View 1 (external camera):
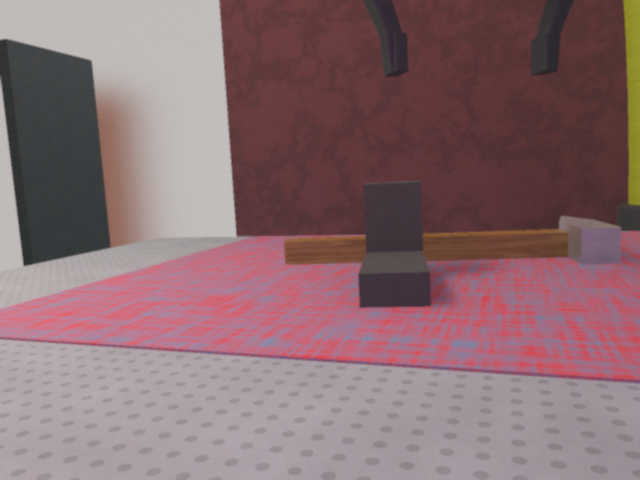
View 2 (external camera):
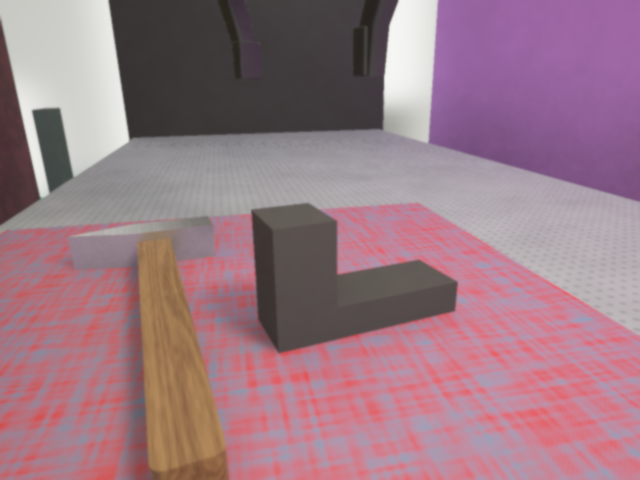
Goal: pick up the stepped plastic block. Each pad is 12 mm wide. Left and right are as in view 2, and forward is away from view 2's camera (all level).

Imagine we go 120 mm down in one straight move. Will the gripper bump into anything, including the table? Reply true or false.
true
